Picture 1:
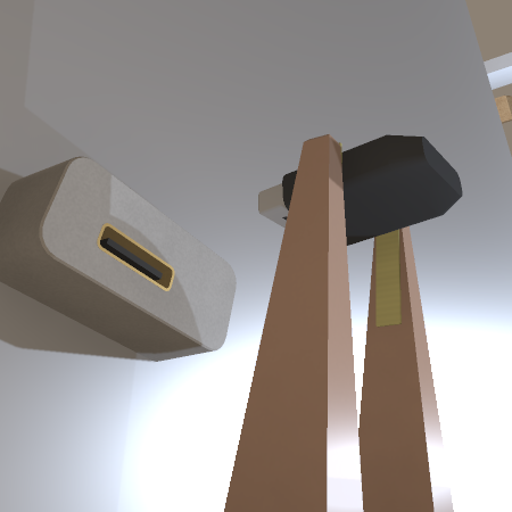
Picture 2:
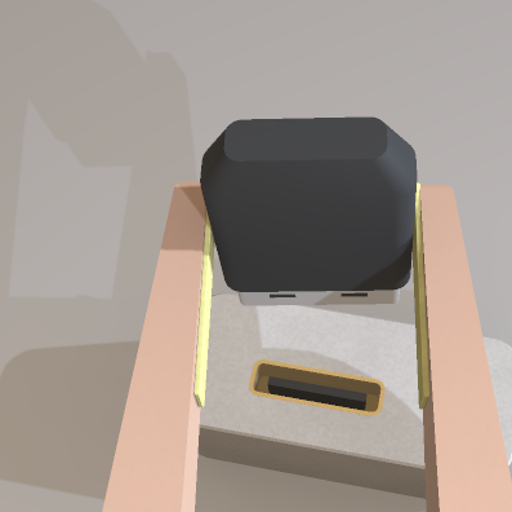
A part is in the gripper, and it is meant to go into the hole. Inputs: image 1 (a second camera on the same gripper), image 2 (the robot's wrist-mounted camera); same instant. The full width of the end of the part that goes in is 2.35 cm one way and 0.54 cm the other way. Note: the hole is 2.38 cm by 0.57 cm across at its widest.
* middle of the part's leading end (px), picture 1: [290, 221]
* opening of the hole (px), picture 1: [138, 258]
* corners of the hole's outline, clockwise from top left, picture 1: [105, 224], [173, 270], [168, 289], [98, 244]
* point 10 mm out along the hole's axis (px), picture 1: [168, 249]
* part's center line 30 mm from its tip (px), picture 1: [411, 179]
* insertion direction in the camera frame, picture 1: [-0.88, 0.26, 0.39]
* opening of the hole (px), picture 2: [316, 387]
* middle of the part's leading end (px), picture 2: [319, 289]
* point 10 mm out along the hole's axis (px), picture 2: [315, 368]
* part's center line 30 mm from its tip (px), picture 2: [308, 173]
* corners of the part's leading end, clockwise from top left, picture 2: [241, 274], [398, 272], [399, 304], [239, 306]
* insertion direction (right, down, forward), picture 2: [0.02, 0.52, 0.85]
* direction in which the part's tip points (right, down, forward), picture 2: [0.04, 0.56, 0.82]
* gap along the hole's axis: 45 mm
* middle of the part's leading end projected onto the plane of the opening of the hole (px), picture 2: [323, 391]
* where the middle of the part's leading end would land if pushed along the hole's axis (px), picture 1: [141, 263]
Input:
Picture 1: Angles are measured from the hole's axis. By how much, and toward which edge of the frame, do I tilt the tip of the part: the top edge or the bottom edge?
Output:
3° toward the top edge
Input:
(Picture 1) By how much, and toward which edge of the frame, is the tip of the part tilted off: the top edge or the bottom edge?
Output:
3° toward the bottom edge
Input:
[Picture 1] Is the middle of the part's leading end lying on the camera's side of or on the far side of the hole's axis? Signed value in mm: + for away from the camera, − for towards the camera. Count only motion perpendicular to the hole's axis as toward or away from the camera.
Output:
1
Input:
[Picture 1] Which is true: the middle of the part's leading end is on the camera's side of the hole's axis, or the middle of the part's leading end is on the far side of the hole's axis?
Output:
far side
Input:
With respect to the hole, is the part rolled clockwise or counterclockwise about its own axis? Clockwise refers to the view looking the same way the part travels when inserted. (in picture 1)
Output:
counterclockwise
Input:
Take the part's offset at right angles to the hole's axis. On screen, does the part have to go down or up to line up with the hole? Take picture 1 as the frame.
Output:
Up
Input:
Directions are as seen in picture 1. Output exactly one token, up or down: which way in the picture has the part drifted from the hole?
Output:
down
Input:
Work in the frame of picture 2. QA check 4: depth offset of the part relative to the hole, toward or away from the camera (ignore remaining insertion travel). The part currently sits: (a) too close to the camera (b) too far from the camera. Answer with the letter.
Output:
a
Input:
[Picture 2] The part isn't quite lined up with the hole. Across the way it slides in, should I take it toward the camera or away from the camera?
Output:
away
